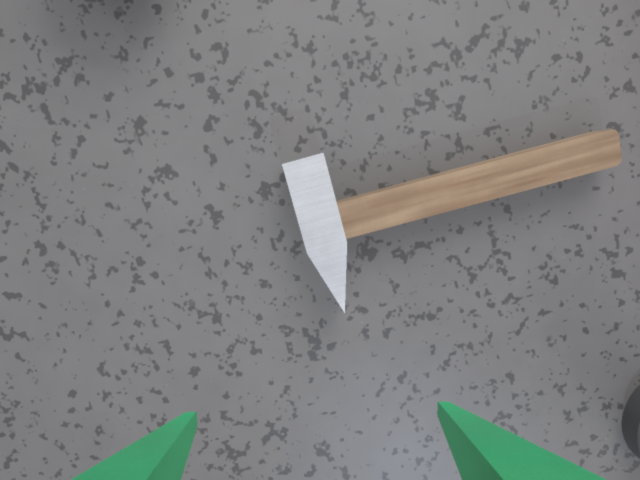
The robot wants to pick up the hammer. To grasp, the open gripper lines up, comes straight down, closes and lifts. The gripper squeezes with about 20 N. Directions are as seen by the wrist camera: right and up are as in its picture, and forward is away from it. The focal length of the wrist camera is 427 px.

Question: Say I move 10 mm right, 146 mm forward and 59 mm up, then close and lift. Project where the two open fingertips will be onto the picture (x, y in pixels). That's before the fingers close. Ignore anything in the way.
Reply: [270, 250] and [395, 246]

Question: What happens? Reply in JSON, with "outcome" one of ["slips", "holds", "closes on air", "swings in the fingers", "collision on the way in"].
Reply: {"outcome": "holds"}

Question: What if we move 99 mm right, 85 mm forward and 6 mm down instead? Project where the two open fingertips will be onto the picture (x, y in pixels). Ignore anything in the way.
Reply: [412, 366] and [568, 360]

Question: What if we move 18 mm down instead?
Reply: [197, 466] and [437, 455]

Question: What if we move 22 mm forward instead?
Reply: [210, 396] and [422, 388]
